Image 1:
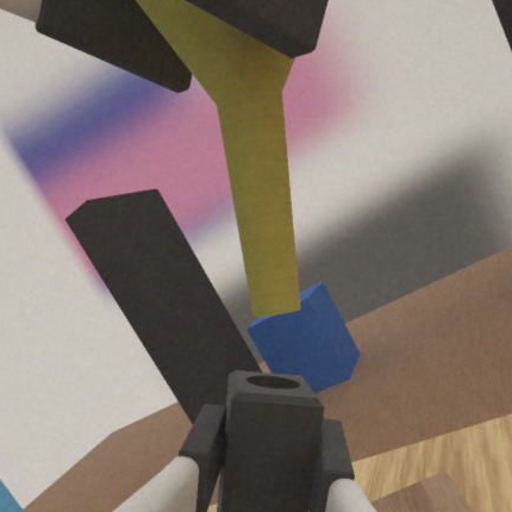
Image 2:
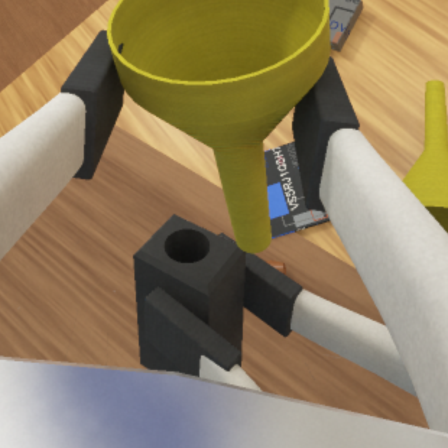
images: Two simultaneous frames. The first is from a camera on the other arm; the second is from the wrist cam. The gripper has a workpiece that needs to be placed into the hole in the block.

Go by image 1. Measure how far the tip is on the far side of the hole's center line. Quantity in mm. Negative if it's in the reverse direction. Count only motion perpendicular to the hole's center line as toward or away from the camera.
-25
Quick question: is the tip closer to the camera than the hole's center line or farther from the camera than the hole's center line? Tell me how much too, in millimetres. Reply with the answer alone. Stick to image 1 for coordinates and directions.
25 mm closer
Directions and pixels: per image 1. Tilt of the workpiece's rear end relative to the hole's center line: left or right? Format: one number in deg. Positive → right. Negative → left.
-14
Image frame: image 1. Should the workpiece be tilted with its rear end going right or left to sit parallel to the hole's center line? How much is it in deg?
14 deg right
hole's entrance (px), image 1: (273,382)
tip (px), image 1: (276,312)
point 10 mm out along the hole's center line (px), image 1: (277,344)
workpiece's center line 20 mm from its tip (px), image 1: (263,209)
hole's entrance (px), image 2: (187,245)
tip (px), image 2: (253,237)
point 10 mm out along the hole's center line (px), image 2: (186,221)
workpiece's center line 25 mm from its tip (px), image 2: (243,177)
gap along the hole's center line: 20 mm
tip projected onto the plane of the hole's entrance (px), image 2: (250,290)
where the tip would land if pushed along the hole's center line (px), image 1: (265,406)
